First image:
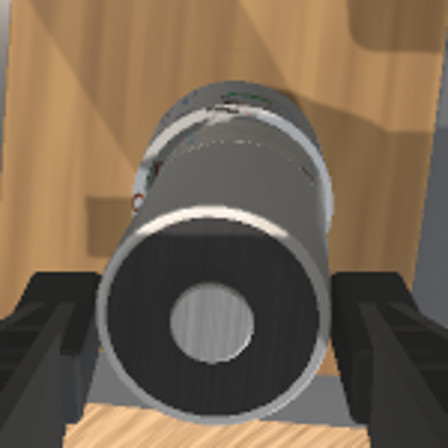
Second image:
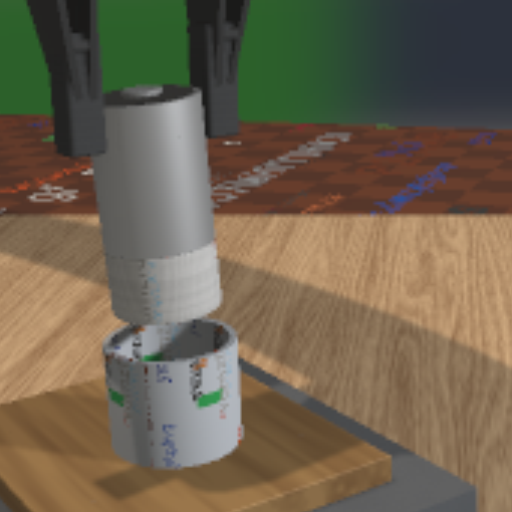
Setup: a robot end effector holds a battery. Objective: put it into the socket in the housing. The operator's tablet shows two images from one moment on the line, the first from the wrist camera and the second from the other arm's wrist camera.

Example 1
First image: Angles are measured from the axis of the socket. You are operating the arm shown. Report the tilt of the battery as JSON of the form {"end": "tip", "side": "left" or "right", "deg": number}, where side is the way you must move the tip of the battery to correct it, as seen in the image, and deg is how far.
{"end": "tip", "side": "left", "deg": 3}

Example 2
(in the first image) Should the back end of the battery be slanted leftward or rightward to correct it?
It should be slanted rightward.

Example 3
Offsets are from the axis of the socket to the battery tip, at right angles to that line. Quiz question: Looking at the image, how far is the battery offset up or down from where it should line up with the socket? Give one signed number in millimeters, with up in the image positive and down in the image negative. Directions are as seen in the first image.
+2 mm

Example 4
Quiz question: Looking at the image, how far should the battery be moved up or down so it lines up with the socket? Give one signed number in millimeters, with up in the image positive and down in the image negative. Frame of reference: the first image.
-2 mm

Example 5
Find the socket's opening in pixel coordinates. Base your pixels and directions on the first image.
(232, 204)

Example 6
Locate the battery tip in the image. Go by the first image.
(240, 203)

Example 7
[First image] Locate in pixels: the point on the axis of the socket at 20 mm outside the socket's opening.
(230, 240)

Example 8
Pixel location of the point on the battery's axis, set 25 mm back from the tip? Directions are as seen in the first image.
(228, 252)

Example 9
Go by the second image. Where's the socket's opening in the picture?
(169, 338)

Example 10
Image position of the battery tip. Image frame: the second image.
(167, 305)

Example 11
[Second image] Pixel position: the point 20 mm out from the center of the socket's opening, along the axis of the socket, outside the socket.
(163, 257)

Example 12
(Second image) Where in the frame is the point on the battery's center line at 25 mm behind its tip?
(155, 204)

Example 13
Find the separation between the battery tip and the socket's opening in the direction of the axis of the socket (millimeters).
7

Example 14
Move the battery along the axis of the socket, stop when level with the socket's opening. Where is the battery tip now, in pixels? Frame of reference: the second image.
(169, 335)

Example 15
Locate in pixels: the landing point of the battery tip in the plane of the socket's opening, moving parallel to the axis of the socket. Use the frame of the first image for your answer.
(240, 191)

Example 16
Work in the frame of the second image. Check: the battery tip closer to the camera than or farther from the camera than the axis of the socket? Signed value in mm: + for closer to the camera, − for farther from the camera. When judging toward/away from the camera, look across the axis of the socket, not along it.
-2

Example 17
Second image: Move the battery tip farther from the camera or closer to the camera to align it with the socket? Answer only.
Closer
